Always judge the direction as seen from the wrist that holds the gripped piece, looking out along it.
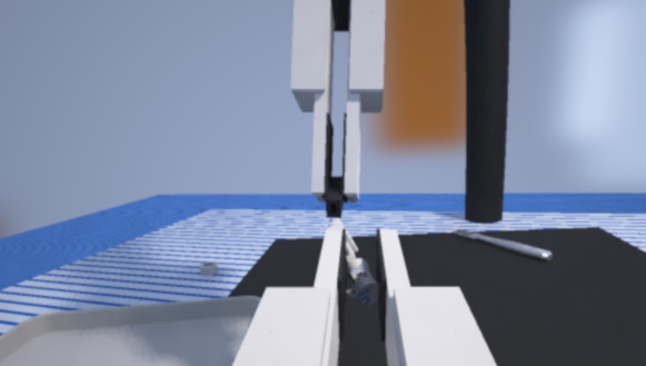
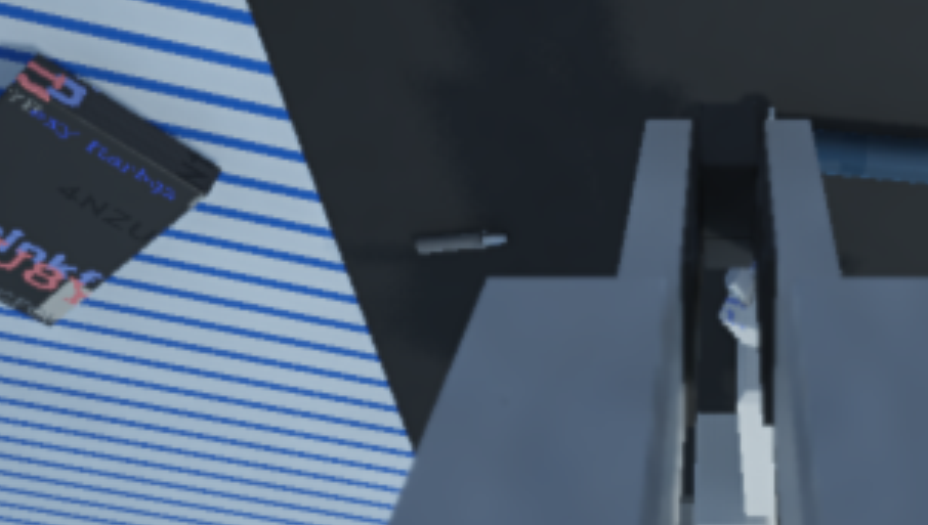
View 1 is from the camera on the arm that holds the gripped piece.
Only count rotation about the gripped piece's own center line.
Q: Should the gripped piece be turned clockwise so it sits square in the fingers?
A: Yes
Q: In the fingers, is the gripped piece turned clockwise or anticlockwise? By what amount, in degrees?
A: Anticlockwise, 25°
